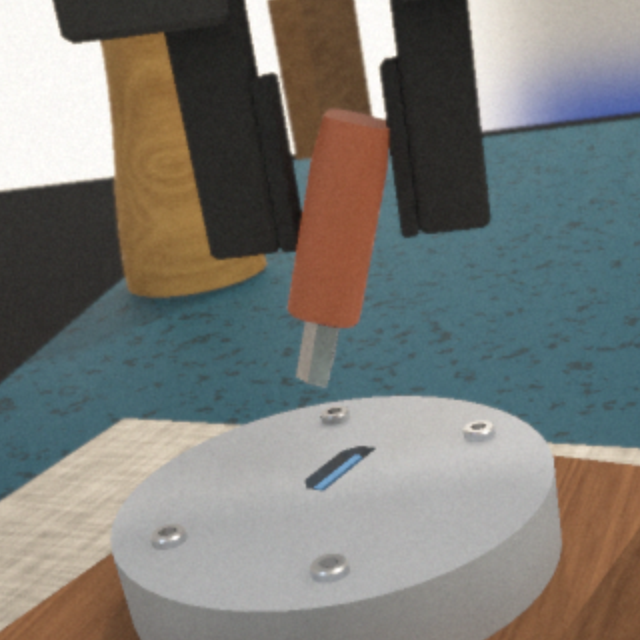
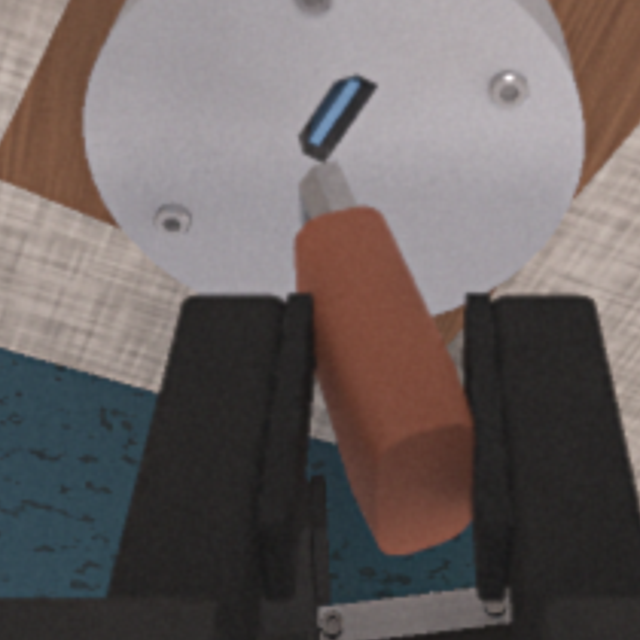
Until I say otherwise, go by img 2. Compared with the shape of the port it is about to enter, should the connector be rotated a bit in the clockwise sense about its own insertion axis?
Yes
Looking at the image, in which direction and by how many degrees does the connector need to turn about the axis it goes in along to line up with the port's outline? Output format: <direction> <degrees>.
clockwise 30
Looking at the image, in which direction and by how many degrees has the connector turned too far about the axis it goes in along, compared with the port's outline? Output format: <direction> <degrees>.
counterclockwise 30
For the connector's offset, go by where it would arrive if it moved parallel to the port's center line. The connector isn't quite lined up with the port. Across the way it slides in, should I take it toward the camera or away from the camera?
toward
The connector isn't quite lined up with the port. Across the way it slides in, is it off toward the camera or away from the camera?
away
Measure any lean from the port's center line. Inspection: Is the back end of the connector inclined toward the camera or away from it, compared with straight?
The back end is inclined 6° toward the camera.
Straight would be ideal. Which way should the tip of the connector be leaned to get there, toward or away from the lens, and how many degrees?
Toward the lens, 6°
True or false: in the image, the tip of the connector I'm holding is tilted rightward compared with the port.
False
